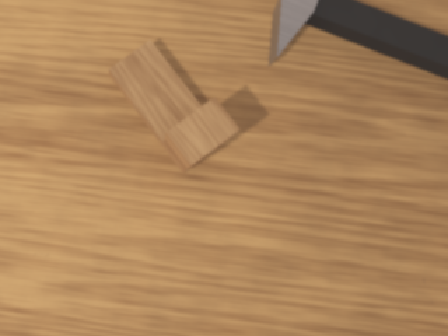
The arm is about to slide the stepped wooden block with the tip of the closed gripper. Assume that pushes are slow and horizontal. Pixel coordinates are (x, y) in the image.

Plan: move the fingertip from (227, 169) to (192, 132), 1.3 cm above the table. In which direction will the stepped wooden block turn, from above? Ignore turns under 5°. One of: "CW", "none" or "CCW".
none
